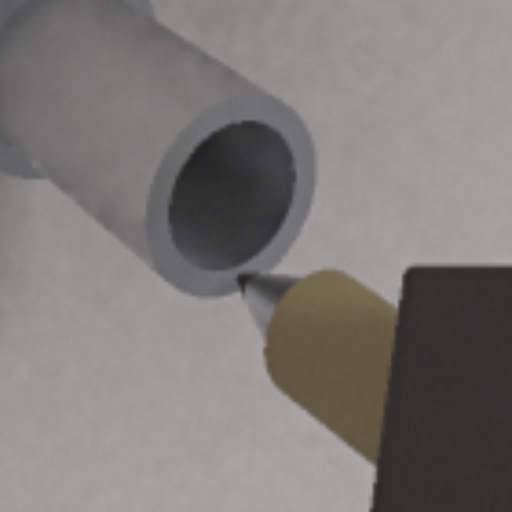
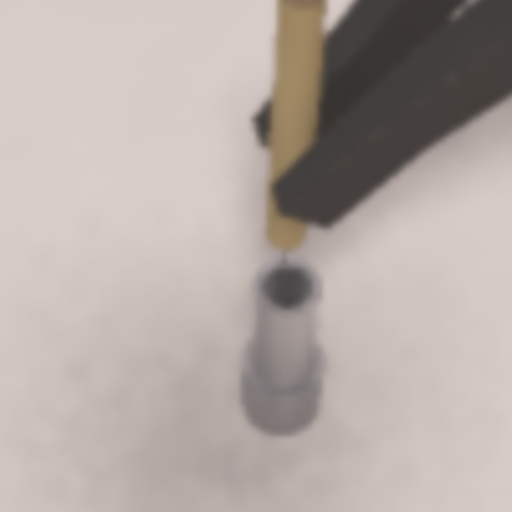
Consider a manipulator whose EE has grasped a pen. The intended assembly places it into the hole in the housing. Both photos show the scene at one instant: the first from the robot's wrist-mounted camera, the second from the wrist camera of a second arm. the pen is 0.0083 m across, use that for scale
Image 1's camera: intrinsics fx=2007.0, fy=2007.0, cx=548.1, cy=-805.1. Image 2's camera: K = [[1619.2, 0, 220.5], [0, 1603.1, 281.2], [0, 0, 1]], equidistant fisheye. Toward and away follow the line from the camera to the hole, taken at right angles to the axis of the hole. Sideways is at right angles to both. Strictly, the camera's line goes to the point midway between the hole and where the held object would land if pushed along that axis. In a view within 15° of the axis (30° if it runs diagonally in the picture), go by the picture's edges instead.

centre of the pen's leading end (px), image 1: x=241, y=277
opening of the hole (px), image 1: x=233, y=195
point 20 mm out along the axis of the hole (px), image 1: x=377, y=302
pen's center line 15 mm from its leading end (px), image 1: x=347, y=355
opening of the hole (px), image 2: x=287, y=286
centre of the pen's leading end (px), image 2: x=283, y=260
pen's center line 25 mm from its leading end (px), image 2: x=288, y=195
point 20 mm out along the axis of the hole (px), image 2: x=290, y=233
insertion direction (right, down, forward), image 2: [0.01, 0.53, 0.85]
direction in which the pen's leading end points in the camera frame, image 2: [0.00, 0.50, 0.87]
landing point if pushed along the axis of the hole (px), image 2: x=283, y=264
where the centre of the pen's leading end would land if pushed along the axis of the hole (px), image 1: x=231, y=269
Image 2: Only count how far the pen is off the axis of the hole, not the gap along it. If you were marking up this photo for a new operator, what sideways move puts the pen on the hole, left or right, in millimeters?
Right, 1.2 mm
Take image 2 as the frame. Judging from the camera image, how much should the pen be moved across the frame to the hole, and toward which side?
1.2 mm toward the right
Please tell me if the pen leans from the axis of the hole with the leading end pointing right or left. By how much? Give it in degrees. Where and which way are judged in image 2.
left, 1°
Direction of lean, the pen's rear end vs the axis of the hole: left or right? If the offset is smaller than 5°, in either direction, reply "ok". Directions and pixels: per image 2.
ok
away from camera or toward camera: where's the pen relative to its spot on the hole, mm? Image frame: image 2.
away from camera, 5.3 mm
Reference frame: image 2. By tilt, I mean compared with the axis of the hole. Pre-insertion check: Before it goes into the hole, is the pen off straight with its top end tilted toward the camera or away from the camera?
Its top end is tilted 2° toward the camera.
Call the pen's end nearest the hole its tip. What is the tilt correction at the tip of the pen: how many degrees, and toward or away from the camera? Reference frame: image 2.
2° toward the camera
